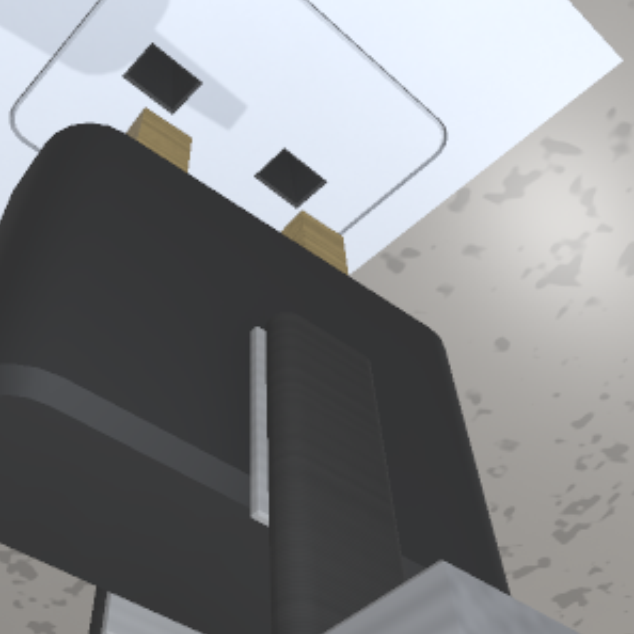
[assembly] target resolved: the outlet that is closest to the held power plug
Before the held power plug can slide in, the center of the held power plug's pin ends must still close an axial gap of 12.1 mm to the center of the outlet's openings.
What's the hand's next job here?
Swing the held power plug's rear end 3 degrees right and 3 degrees farther from the camera, pivoting on its leading end. Roll it 6 degrees clockwise, as seen from its rear end. Then guide it straight in.

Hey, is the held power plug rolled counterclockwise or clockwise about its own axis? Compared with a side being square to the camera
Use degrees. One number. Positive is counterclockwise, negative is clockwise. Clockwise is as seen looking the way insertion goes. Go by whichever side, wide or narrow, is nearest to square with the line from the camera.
-36
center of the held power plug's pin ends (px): [237, 184]
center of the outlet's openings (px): [229, 131]
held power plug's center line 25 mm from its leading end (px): [233, 324]
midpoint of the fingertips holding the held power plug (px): [233, 417]
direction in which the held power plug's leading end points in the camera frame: [0.07, -0.60, 0.79]
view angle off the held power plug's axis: 31 degrees
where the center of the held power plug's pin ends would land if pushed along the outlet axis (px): [233, 131]
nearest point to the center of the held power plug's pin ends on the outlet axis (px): [233, 184]
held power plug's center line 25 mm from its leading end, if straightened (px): [250, 333]
